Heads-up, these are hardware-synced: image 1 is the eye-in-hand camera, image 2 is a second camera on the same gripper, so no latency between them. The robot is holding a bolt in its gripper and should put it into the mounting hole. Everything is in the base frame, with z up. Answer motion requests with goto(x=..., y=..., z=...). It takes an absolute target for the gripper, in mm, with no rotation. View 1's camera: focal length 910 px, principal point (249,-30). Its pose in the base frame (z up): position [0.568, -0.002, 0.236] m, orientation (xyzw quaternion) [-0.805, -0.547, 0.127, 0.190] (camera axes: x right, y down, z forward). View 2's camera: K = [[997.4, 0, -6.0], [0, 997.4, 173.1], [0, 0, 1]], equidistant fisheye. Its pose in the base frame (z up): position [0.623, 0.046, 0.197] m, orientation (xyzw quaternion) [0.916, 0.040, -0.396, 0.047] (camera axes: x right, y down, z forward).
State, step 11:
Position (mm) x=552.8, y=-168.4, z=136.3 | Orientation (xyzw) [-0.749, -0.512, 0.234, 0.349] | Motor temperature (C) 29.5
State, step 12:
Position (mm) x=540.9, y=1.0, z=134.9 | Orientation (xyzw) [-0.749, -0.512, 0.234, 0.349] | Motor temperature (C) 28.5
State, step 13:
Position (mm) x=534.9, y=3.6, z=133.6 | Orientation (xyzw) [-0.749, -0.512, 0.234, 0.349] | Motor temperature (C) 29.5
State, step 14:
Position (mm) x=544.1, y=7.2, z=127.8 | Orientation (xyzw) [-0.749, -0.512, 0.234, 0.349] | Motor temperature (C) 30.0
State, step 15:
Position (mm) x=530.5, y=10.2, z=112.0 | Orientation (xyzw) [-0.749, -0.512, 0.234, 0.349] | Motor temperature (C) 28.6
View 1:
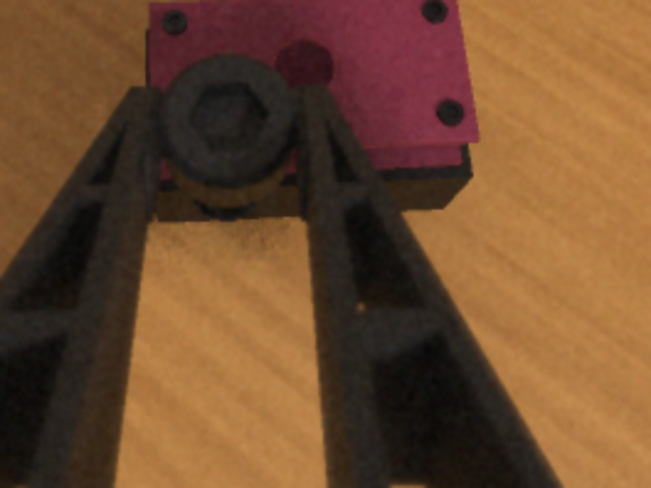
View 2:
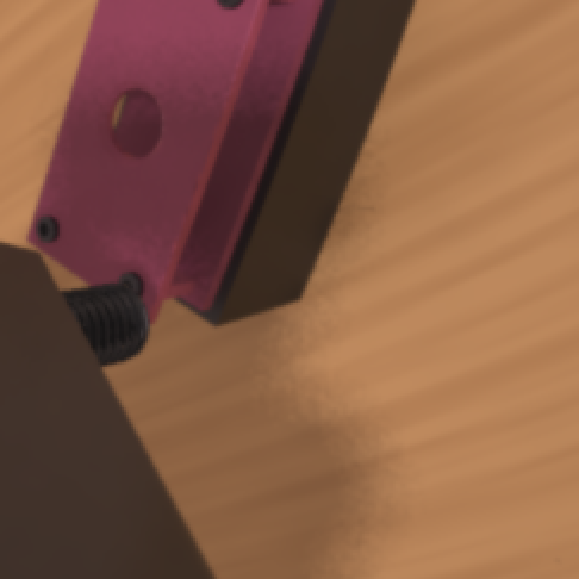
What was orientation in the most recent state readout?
[-0.749, -0.512, 0.234, 0.349]

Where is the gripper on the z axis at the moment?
112.0

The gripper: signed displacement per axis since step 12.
x=-10.4, y=9.2, z=-22.9
